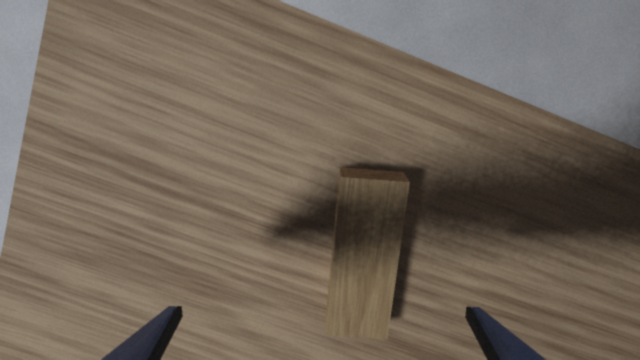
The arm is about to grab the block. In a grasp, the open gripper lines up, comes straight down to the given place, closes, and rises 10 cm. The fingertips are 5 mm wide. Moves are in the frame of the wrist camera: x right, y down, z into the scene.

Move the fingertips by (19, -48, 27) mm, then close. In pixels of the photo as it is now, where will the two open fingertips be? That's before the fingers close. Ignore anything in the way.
(245, 183) and (488, 183)

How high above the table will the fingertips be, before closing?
12 mm

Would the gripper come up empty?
No.
